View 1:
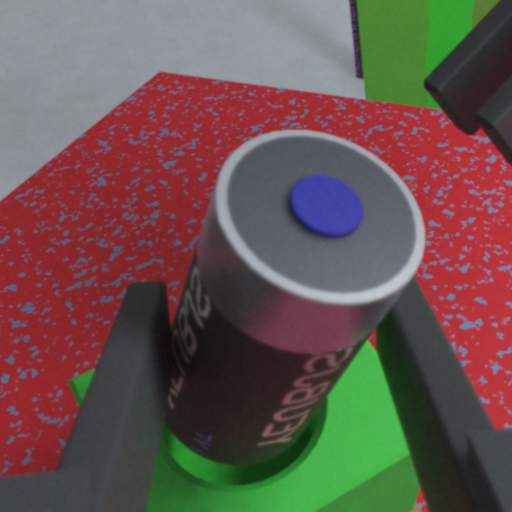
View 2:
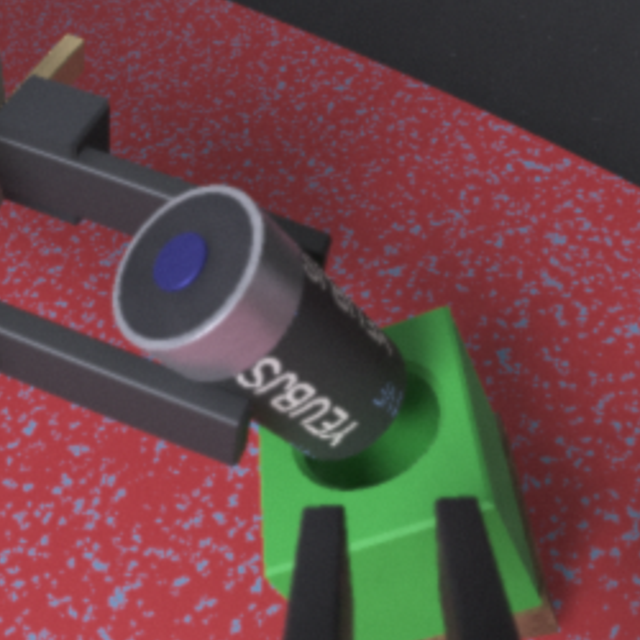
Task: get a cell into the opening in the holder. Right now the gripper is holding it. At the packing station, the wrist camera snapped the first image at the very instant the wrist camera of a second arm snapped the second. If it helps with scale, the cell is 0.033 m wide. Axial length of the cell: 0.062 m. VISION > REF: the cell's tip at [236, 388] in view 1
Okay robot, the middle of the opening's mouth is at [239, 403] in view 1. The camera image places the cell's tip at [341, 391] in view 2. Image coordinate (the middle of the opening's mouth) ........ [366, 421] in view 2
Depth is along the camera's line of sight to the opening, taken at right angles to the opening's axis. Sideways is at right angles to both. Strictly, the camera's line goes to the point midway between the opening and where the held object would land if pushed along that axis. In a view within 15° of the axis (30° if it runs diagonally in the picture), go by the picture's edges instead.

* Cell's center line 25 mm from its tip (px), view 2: [285, 346]
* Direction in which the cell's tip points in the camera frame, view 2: [0.33, 0.33, 0.88]
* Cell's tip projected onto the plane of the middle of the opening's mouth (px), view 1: [239, 411]
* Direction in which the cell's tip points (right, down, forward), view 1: [-0.33, 0.60, 0.73]
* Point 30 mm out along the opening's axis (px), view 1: [228, 334]
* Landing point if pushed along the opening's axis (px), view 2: [359, 421]

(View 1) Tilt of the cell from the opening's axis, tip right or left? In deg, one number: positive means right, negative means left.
-16
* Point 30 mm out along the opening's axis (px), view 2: [317, 337]

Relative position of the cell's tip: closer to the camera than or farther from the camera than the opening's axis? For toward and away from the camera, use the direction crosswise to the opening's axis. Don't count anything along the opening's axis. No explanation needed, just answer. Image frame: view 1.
Closer

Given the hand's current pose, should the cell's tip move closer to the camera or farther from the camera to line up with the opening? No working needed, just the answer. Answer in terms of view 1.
Farther
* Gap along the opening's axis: 11.2 mm
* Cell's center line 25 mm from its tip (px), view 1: [265, 328]
